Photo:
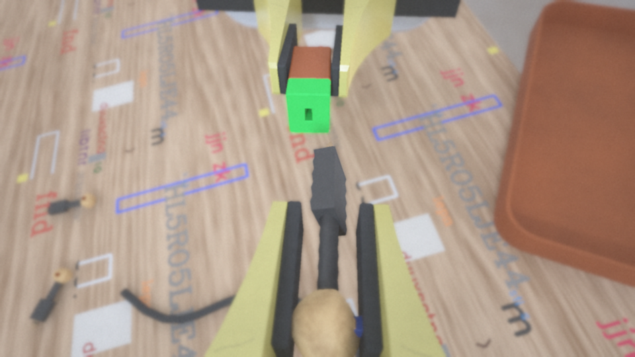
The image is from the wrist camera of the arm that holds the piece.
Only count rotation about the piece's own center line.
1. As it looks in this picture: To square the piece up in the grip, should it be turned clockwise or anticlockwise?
clockwise

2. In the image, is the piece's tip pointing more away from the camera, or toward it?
away

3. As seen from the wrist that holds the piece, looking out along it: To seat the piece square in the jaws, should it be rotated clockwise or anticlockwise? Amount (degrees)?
15° clockwise

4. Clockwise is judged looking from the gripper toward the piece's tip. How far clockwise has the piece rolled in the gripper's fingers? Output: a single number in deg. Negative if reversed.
-15
